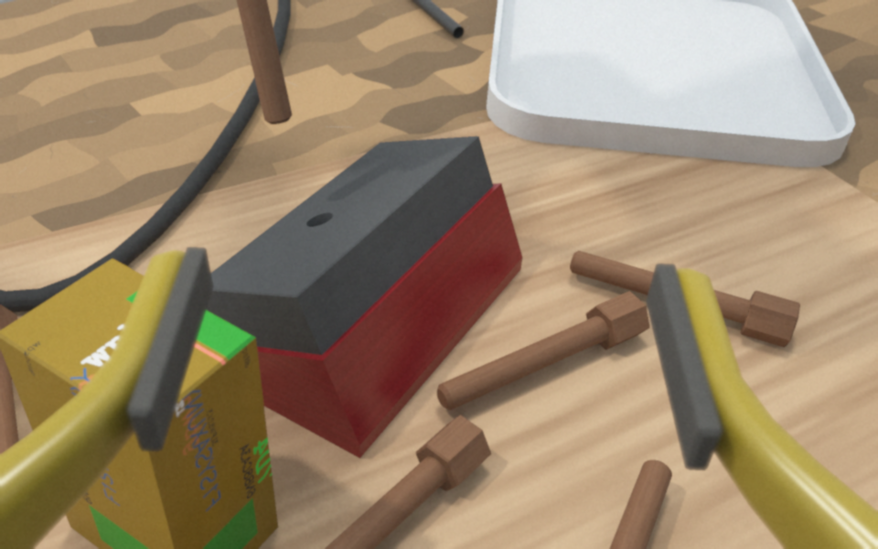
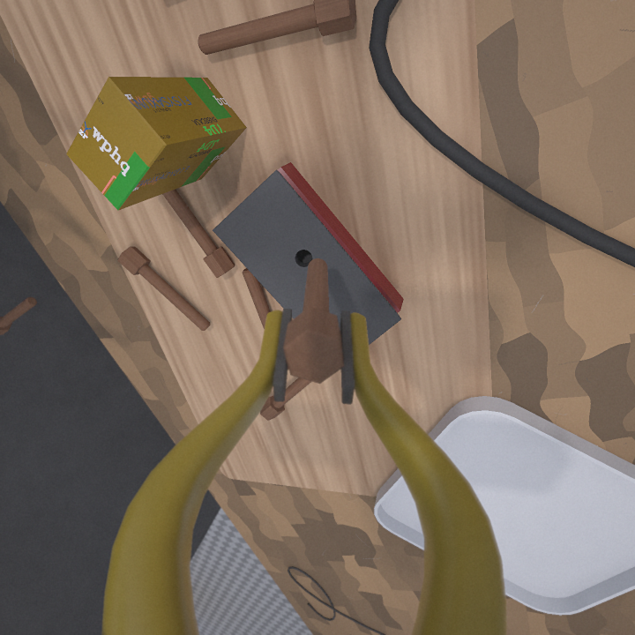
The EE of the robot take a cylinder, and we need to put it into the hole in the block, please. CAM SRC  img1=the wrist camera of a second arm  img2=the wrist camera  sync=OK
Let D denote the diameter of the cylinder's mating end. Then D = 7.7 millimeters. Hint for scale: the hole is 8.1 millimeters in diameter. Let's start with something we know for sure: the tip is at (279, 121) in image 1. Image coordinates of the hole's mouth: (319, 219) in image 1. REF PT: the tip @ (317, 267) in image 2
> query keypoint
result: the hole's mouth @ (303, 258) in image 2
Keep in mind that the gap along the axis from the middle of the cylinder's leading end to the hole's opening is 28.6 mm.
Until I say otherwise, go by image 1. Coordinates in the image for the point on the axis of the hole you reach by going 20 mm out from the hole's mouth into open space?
(293, 155)
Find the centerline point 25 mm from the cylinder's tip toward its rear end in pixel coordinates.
(258, 29)
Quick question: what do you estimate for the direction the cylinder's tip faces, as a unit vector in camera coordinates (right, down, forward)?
[0.14, 0.89, 0.43]
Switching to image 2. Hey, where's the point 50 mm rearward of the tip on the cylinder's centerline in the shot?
(315, 320)
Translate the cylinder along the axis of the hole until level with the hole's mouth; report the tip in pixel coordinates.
(318, 258)
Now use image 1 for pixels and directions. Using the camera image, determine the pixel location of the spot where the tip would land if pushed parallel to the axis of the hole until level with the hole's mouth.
(316, 212)
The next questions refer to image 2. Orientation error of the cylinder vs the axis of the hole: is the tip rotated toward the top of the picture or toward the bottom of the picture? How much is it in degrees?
up, 9 deg
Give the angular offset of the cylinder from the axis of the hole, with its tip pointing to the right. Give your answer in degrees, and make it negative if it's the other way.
0
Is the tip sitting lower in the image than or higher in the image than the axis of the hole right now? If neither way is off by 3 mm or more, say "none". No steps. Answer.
none
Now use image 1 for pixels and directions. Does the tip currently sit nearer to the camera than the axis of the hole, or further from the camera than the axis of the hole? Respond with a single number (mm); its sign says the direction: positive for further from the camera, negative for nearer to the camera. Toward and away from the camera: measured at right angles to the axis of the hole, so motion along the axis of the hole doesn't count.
7
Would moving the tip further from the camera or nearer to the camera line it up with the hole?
nearer
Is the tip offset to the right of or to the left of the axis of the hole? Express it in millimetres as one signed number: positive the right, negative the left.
0
